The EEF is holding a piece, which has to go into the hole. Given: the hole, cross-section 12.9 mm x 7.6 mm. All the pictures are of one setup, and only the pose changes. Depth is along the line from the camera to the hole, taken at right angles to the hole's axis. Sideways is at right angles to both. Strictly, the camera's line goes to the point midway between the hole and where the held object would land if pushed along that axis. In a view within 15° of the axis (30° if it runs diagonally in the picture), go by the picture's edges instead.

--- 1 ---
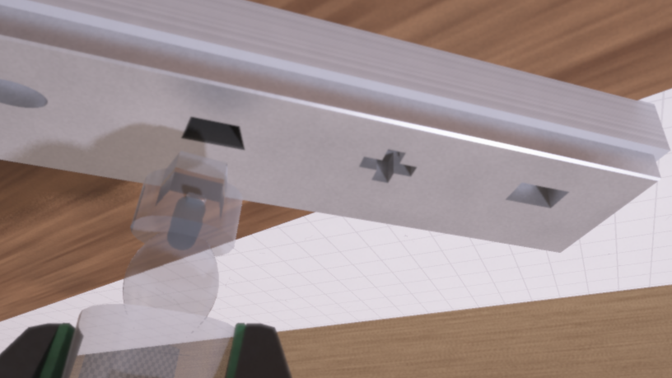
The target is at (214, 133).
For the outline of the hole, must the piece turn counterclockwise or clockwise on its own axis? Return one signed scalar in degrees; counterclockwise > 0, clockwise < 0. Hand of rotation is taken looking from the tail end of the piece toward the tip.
9
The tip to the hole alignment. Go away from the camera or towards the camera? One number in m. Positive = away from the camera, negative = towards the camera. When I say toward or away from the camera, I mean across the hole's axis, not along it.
0.0010
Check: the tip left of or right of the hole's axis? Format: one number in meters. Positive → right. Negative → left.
-0.0011
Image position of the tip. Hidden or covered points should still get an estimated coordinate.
(200, 166)

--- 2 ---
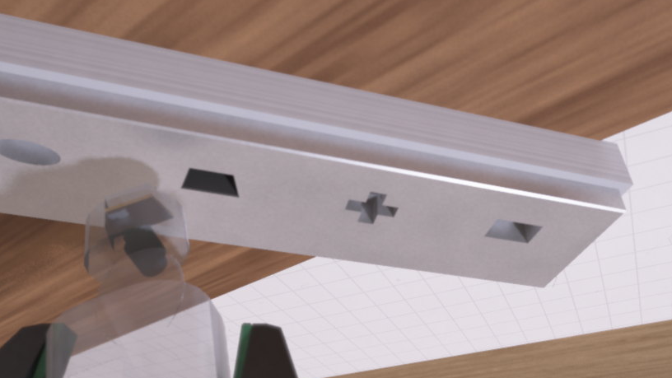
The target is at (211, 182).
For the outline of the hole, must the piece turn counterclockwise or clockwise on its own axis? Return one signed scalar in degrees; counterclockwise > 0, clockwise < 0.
-22
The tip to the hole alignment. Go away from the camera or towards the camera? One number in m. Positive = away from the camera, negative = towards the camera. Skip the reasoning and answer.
0.0014
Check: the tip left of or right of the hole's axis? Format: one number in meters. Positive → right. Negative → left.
-0.0142
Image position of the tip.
(135, 200)

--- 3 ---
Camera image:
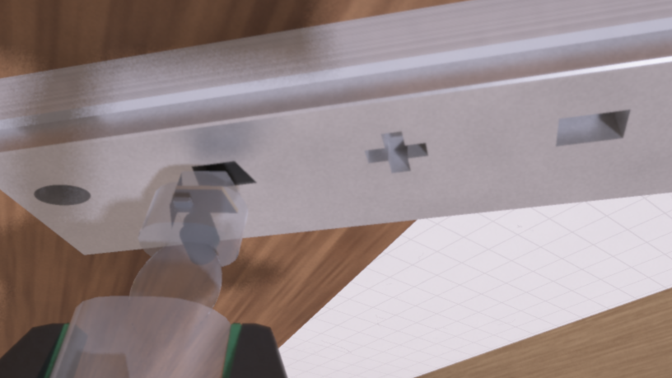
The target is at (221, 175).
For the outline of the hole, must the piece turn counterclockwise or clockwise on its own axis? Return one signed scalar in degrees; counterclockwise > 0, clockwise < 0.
11
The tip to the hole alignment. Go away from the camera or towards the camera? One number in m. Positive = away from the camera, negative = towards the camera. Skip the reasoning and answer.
0.0028
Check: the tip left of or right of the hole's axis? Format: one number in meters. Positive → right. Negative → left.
-0.0021
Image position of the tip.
(208, 182)

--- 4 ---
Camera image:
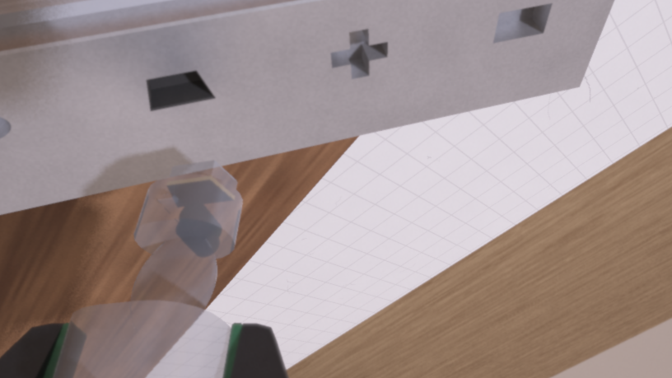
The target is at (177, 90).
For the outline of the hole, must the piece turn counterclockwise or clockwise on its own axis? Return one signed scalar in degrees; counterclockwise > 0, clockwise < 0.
-12
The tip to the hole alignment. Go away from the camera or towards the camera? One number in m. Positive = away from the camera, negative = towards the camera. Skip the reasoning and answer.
-0.0095
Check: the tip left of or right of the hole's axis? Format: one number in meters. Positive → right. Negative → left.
0.0028
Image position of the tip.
(202, 173)

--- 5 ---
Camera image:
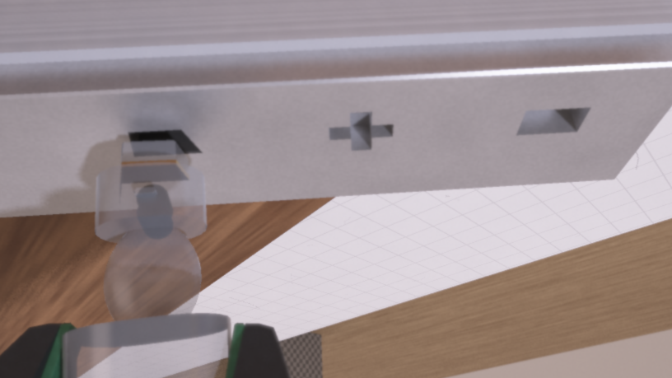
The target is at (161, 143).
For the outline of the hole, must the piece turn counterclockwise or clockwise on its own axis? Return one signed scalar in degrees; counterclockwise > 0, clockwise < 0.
11
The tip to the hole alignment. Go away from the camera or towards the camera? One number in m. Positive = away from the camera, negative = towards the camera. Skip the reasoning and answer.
0.0008
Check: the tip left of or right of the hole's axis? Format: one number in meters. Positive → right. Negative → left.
-0.0016
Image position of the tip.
(152, 149)

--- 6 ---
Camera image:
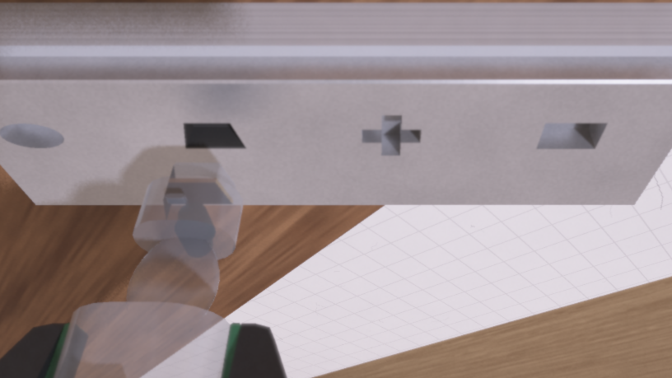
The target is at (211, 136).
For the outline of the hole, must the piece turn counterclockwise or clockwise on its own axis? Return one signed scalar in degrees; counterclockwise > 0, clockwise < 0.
0
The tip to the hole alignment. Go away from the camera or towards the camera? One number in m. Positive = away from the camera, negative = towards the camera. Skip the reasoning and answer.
0.0000
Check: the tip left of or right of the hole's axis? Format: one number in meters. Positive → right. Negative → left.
0.0000
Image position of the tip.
(202, 173)

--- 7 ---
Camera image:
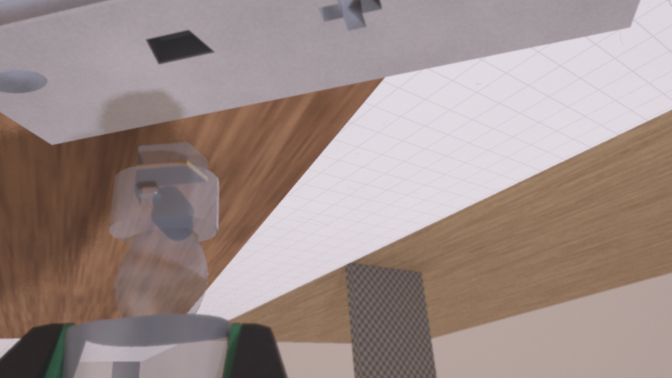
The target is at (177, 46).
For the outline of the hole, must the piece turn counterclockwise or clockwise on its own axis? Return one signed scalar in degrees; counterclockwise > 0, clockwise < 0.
11
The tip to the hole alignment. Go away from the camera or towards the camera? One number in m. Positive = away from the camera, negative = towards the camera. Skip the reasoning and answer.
0.0023
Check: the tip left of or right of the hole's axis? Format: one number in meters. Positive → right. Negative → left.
-0.0002
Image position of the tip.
(170, 152)
